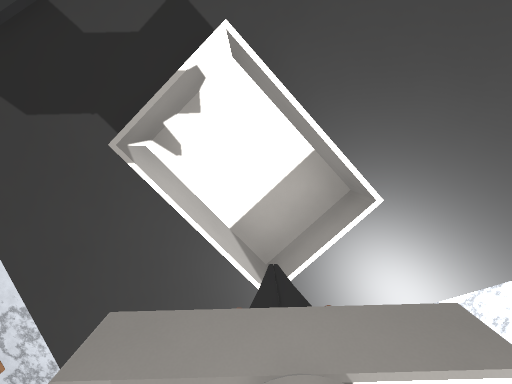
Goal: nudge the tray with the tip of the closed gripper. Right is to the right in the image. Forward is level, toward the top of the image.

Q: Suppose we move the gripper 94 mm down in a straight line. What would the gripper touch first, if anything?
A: The tray
